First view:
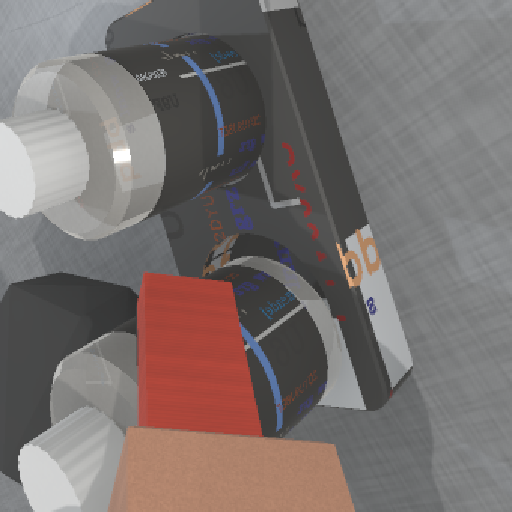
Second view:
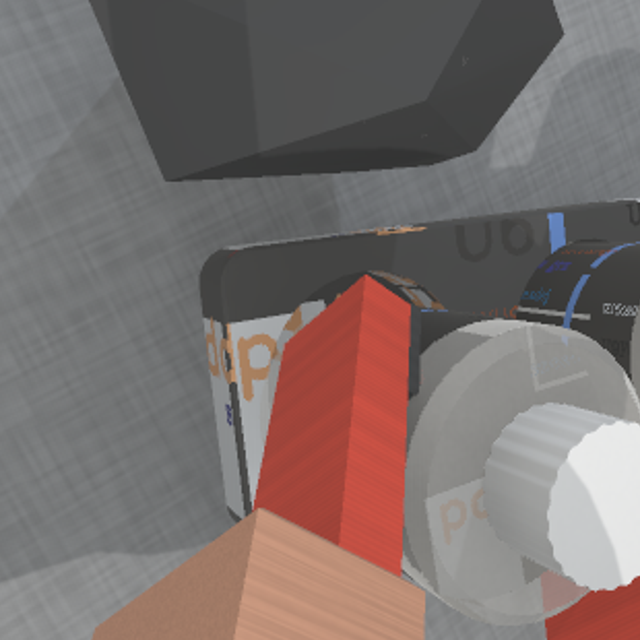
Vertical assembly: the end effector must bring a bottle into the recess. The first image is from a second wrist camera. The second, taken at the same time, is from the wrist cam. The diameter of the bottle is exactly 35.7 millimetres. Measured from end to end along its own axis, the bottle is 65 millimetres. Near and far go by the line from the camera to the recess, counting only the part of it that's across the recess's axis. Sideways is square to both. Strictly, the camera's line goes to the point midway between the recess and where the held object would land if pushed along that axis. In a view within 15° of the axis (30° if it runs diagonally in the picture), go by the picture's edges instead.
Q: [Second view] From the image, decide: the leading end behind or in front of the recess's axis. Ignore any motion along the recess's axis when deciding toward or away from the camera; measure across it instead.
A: in front
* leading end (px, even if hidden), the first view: [275, 326]
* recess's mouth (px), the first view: [262, 308]
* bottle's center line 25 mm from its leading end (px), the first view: [206, 378]
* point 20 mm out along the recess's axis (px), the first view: [209, 346]
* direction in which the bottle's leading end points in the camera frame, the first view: [0.68, -0.23, 0.69]
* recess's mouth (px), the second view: [371, 379]
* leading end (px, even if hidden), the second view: [357, 404]
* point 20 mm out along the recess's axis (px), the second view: [428, 397]
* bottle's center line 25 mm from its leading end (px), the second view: [430, 432]
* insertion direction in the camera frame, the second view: [-0.49, -0.03, 0.87]
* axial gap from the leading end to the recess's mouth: 1.4 mm
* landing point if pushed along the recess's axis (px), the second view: [354, 403]
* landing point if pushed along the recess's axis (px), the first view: [279, 323]
